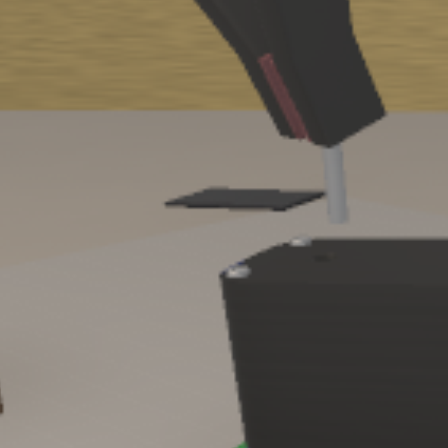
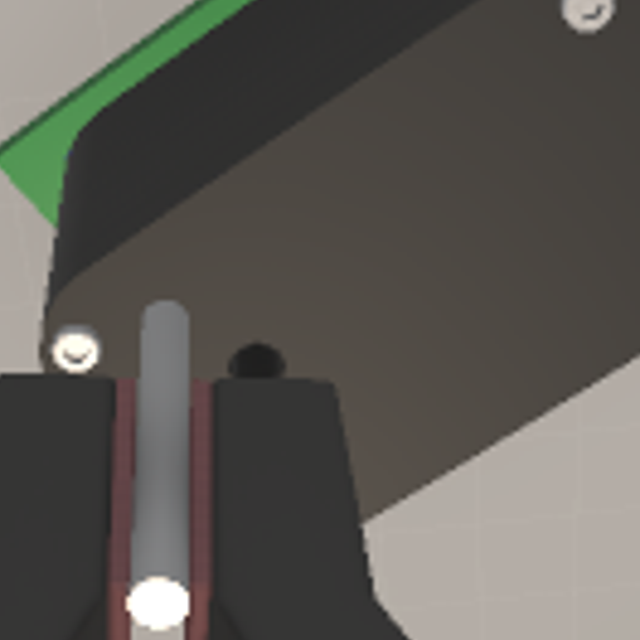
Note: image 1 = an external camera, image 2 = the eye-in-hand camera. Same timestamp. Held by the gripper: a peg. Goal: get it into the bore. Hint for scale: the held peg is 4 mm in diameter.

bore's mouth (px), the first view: (325, 257)
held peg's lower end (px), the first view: (338, 221)
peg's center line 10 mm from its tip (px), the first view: (334, 173)
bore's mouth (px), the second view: (256, 367)
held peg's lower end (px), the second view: (165, 321)
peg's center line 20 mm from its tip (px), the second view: (162, 443)
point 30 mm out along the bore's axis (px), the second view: (270, 572)
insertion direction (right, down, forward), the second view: [0.02, -0.55, 0.83]
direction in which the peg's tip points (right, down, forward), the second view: [0.02, -0.52, 0.85]
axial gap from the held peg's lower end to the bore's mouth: 4.8 mm
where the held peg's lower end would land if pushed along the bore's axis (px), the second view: (166, 294)
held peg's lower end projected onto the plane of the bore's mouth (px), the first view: (341, 244)
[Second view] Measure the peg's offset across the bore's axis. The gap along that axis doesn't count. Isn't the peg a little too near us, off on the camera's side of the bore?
Yes
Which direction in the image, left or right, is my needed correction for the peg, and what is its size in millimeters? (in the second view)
Right, 8.0 mm
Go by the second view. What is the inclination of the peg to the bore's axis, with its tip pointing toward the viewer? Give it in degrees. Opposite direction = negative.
-2
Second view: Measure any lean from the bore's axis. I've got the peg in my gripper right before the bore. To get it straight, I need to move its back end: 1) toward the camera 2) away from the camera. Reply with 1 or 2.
2
